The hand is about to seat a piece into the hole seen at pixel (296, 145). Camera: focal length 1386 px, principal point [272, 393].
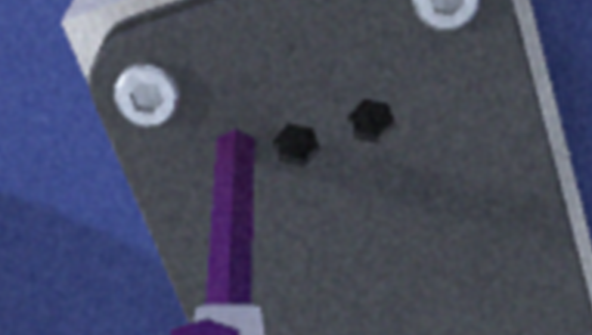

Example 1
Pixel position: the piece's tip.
[235, 146]
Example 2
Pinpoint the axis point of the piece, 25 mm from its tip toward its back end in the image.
[229, 297]
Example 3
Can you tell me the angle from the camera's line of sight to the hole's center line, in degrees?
22°
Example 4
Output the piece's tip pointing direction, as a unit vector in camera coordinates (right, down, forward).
[0.00, -0.62, 0.78]
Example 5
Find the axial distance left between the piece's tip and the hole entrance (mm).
1 mm
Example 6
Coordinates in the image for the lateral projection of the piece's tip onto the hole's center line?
[296, 150]
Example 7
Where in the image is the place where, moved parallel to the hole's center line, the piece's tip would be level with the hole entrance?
[236, 141]
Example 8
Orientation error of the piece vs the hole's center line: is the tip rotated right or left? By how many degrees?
Left, 3°
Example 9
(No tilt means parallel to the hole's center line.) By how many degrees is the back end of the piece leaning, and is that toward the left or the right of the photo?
3°, toward the right.
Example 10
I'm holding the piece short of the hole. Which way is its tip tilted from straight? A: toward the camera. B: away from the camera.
A
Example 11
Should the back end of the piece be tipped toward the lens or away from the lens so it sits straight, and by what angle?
Toward the lens, 6°
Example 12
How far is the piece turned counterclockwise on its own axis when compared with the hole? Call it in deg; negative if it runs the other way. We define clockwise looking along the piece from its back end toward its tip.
-19
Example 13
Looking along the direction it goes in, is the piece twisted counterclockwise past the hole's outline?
No.
